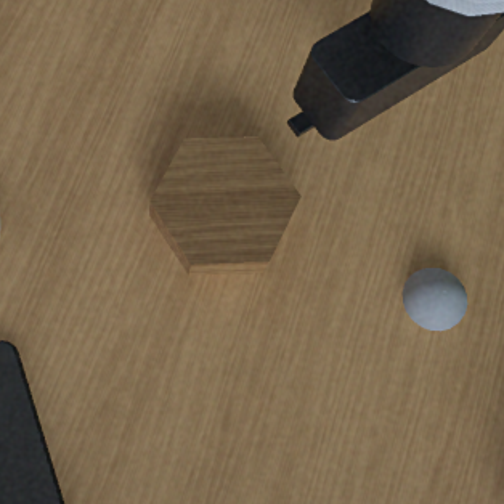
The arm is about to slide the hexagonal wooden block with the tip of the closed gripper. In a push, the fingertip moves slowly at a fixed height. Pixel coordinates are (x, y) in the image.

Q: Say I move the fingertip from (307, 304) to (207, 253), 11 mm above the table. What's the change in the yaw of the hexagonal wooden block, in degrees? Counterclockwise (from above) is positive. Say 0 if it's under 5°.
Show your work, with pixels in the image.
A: In the image, it goes mostly left.
The center of mass is at (223, 205).
The push's line passes below the center of mass.
Pushing left, below the center of mass, turns it clockwise.
Answer: -27
